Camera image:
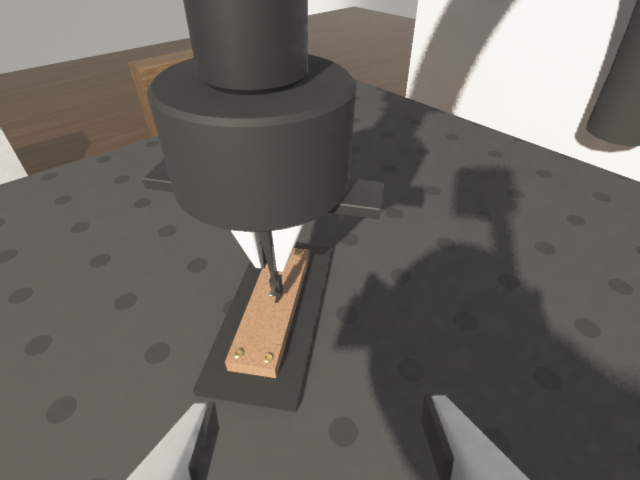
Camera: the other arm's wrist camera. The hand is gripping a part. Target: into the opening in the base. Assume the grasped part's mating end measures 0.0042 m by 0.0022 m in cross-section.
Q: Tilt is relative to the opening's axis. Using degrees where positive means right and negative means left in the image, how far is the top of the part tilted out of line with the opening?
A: -2°
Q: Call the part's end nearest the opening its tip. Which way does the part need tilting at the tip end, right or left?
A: Left
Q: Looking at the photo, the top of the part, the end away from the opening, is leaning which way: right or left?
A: left
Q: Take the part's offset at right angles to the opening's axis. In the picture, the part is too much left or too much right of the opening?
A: Too much right
